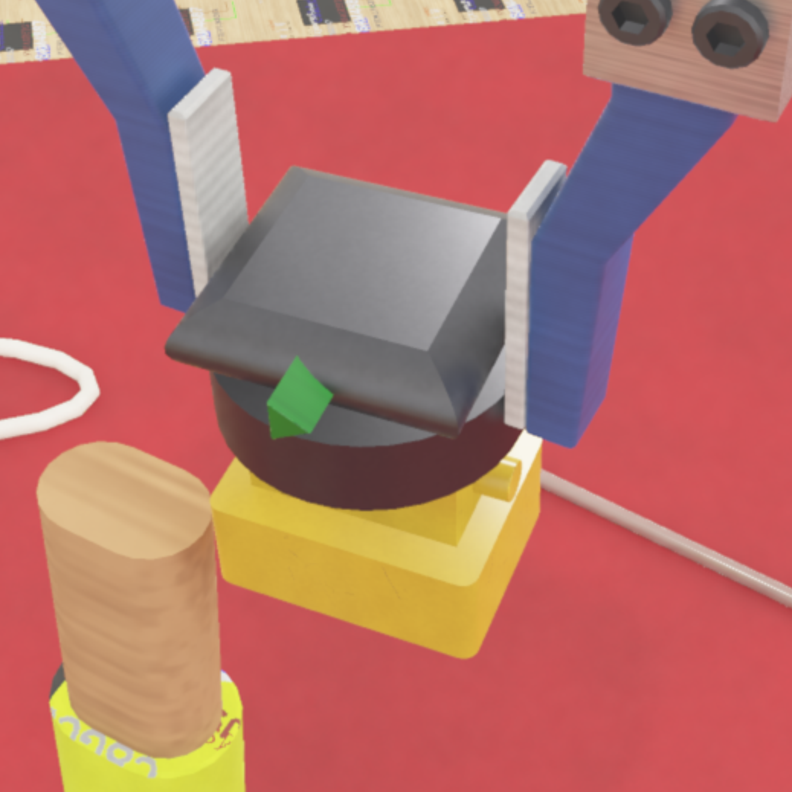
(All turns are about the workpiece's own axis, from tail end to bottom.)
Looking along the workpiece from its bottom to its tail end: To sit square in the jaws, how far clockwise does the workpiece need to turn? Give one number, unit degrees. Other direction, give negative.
-5
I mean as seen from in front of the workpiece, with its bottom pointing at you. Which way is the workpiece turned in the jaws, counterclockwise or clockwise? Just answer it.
clockwise
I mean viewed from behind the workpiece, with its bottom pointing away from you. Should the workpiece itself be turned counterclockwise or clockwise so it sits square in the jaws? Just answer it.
clockwise
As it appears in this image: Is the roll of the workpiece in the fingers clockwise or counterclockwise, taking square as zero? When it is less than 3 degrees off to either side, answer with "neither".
counterclockwise
